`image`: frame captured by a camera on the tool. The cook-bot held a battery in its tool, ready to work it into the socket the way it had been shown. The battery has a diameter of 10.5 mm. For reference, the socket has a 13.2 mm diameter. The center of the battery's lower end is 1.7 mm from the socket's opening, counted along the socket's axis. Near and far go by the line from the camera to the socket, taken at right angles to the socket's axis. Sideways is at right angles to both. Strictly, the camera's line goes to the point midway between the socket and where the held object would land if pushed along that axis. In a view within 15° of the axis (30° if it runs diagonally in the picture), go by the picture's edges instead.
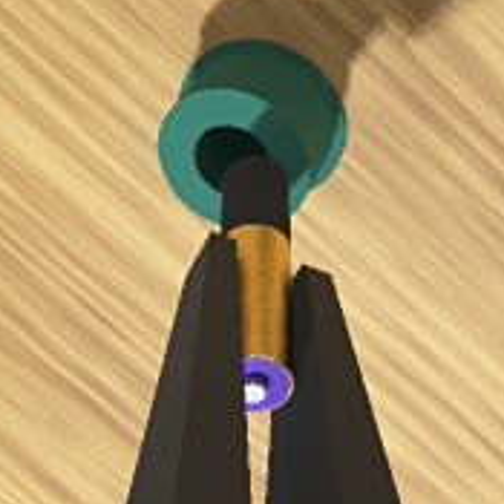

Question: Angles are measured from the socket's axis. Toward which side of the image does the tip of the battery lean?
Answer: Left

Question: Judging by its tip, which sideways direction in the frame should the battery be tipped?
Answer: Right

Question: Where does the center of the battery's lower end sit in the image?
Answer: (255, 181)

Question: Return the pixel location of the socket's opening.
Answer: (232, 162)

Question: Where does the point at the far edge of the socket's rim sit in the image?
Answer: (214, 189)

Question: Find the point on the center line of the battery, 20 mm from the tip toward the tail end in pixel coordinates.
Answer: (254, 263)

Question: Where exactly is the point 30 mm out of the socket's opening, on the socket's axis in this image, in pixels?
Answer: (158, 267)

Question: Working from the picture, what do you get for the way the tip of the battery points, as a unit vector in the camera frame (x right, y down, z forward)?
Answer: [0.02, -0.60, 0.80]

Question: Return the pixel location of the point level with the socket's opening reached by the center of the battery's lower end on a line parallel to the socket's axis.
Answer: (259, 176)

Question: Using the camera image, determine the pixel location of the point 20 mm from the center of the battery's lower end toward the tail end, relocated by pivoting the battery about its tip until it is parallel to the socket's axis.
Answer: (211, 250)
